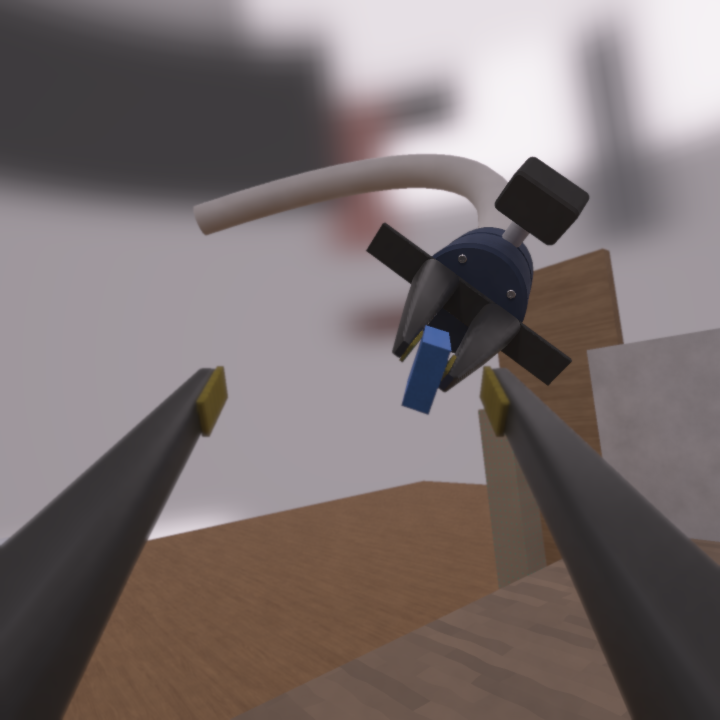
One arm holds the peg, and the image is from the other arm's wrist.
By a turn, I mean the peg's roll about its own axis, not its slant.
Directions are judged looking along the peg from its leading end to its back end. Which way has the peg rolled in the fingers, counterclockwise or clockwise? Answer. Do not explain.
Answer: counterclockwise
